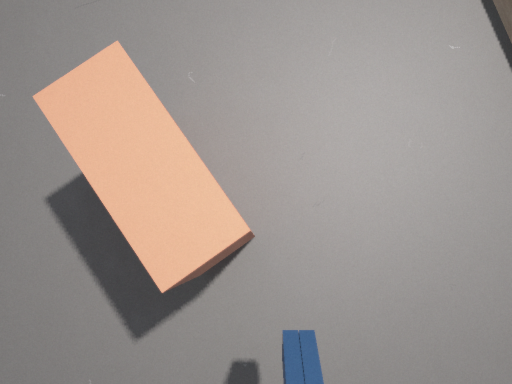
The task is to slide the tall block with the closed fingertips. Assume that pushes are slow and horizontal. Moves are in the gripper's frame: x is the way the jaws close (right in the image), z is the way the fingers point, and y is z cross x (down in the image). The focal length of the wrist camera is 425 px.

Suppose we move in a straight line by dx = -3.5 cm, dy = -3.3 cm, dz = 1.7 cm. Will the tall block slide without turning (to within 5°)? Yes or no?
Yes

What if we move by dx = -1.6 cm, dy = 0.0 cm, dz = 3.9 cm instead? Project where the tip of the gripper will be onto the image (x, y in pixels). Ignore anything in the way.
[246, 273]
